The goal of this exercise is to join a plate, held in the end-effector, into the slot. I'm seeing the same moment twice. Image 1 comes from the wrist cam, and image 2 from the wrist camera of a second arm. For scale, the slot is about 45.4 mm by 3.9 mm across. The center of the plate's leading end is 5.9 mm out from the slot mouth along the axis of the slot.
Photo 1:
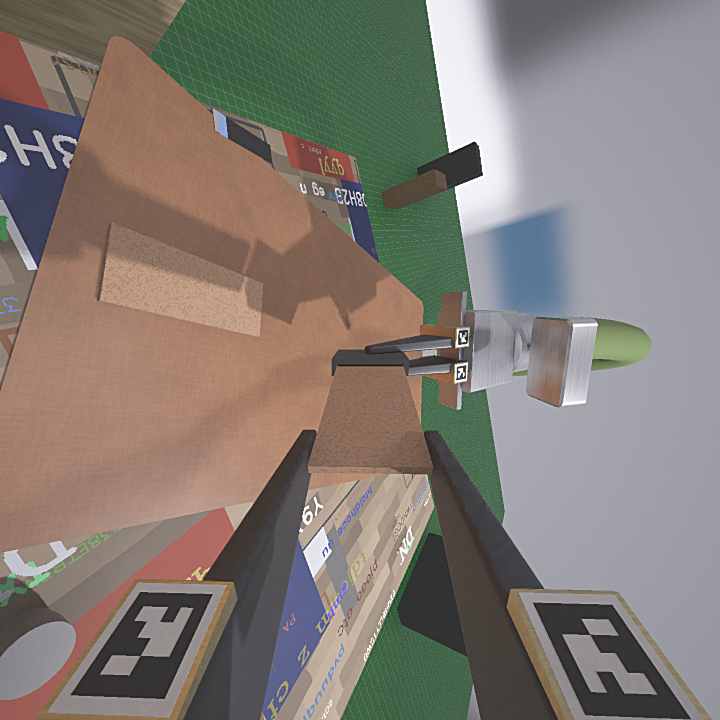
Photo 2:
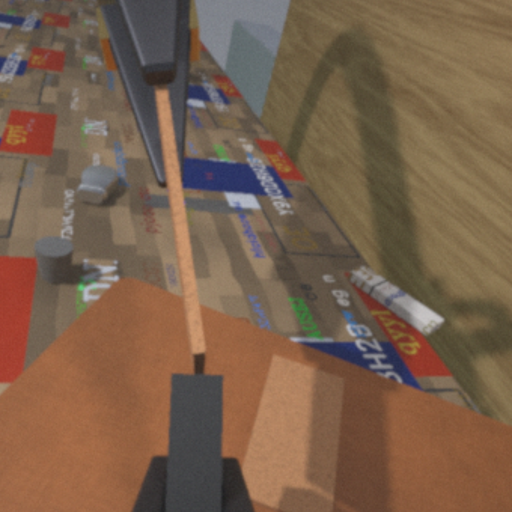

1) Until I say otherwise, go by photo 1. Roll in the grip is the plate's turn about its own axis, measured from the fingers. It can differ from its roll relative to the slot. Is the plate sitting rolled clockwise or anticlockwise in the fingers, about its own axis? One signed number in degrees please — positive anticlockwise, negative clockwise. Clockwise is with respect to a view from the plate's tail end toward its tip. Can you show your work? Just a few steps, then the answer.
Across its tip, its midline runs from (336, 368) to (403, 368)
Square in the fingers, that would run from (336, 368) to (403, 368)
So it's rolled about 0°
Answer: 0
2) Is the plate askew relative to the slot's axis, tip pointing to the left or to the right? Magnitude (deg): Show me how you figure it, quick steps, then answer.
Tip at (369, 368)
50 mm back along its center line: (370, 404)
If it were straight, that would be at (370, 389)
The difference has a component of 0.1 px to the right
At about 1.96 px/mm, that's 0.1 / 1.96 = 0.1 mm
Its tail end leans asin(0.1 / 50) = 0° that way
Answer: 0°
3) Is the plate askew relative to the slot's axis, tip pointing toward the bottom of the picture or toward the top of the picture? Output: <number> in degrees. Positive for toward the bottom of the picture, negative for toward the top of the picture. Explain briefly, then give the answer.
Tip at (369, 368)
50 mm back along its center line: (370, 404)
If it were straight, that would be at (370, 389)
The difference has a component of 15.6 px toward the bottom of the picture
At about 1.89 px/mm, that's 15.6 / 1.89 = 8.3 mm
Its tail end leans asin(8.3 / 50) = 10° that way, so its tip points toward the top of the picture
Answer: -10
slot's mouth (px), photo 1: (369, 367)
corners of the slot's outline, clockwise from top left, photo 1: (337, 364), (403, 364), (402, 370), (337, 370)
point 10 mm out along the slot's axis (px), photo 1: (369, 370)
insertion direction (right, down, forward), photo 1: [0.03, -0.18, 0.98]
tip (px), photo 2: (199, 371)
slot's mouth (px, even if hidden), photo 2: (197, 392)
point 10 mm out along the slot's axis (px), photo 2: (198, 357)
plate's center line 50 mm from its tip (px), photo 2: (177, 218)
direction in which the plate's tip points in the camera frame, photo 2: [0.14, 0.96, -0.25]
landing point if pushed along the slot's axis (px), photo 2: (198, 392)
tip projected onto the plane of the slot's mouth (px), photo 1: (369, 366)
